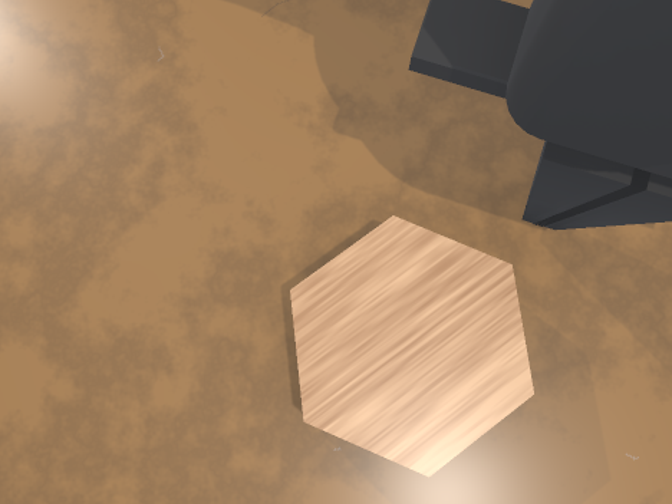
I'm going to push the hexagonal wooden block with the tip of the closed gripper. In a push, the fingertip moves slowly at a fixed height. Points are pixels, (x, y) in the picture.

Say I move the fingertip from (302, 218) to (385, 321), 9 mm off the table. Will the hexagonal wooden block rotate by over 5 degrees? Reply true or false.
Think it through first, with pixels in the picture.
In the picture, it goes mostly down.
The center of mass is at (406, 345).
The push's line passes through the center of mass.
Pushing down, through the center of mass, slides it with almost no turn.
Answer: false
